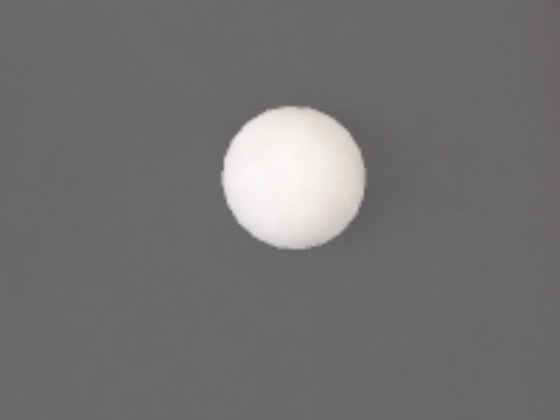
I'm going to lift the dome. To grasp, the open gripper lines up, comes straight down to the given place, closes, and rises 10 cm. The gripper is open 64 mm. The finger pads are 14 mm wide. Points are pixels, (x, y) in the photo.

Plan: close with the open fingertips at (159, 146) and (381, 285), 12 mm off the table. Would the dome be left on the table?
Yes.
